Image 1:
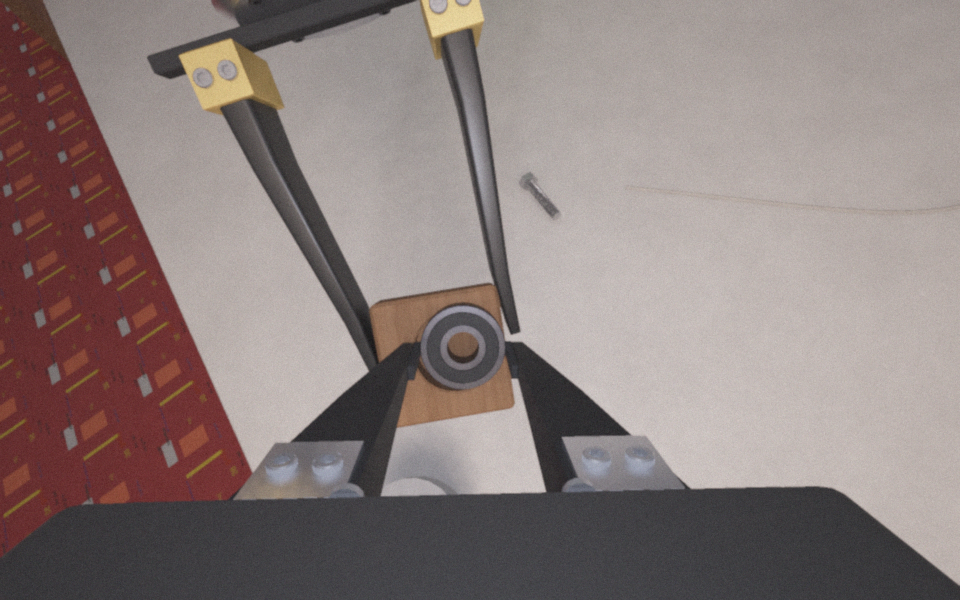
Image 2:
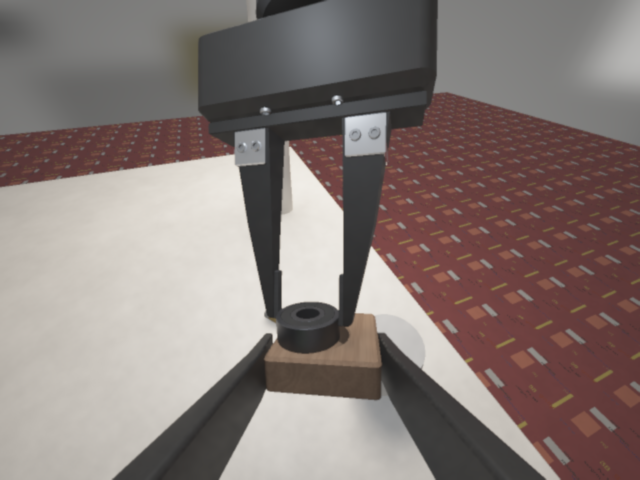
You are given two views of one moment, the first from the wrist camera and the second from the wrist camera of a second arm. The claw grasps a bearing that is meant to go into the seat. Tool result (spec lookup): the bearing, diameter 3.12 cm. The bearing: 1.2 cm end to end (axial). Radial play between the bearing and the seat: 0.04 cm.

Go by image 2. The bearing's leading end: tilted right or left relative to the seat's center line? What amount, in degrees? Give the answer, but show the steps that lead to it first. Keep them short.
Leading end at [308, 335]
10 mm back along its center line: [307, 316]
If it were straight, that would be at [307, 316]
The difference has a component of 0.0 px right
At about 2.04 px/mm, that's 0.0 / 2.04 = 0.0 mm
Its rear end leans asin(0.0 / 10) = 0° that way
Final answer: 0°

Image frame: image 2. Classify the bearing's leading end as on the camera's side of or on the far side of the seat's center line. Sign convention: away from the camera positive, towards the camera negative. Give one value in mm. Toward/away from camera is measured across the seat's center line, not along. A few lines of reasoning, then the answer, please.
Image 2: leading end at [308, 335], seat at [317, 332]
Image 1: leading end at [462, 341], seat at [454, 352]
Let g be the gap along the axis, d the offset away from image 2's camera, and s the offset to the right in image 2
s ≈ -4.5 mm
In image 2 it looks -0.9 mm out along the axis: 0.89 g + 0.46 d + 0.01 s = -0.9
In image 1 it looks -4.1 mm out along the axis: 0.23 g + 0.89 d + 0.38 s = -4.1
Solving: g = 0.5 mm, d = -2.8 mm
Final answer: -2.8

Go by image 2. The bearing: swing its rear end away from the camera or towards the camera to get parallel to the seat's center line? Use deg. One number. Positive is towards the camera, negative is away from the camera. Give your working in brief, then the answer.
Leading end at [308, 335]
10 mm back along its center line: [307, 316]
If it were straight, that would be at [307, 316]
The difference has a component of 0.2 px towards the camera
At about 0.87 px/mm, that's 0.2 / 0.87 = 0.2 mm
Its rear end leans asin(0.2 / 10) = 1° that way, so its leading end points away from the camera
Final answer: -1

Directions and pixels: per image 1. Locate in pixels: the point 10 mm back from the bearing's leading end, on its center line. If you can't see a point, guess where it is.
[463, 347]

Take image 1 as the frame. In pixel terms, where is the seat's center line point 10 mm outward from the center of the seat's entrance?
[454, 358]

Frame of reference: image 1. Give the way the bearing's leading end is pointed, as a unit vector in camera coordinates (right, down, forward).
[-0.04, -0.10, 0.99]

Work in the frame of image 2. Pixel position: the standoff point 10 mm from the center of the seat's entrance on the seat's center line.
[316, 314]

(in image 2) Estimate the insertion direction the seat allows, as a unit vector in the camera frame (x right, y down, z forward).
[0.04, 0.99, 0.14]

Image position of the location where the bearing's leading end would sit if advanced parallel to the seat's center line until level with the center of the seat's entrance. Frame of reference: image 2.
[308, 336]

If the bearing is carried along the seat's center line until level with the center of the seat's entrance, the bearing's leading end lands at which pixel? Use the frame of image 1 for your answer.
[462, 341]

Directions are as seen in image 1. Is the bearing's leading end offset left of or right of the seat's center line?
right

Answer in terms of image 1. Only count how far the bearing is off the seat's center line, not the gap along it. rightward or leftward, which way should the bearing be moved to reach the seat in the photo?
leftward
